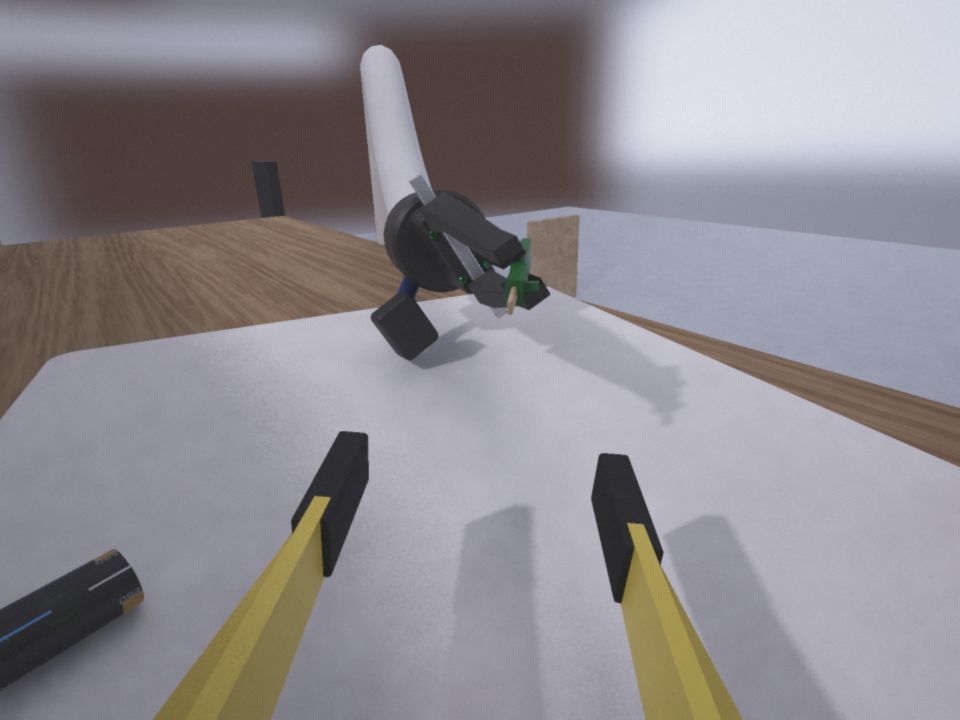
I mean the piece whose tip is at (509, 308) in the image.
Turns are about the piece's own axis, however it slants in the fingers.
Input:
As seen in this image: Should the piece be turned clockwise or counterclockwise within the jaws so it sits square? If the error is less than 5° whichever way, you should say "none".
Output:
counterclockwise
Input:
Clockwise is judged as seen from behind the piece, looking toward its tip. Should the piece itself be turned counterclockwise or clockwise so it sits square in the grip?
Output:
clockwise
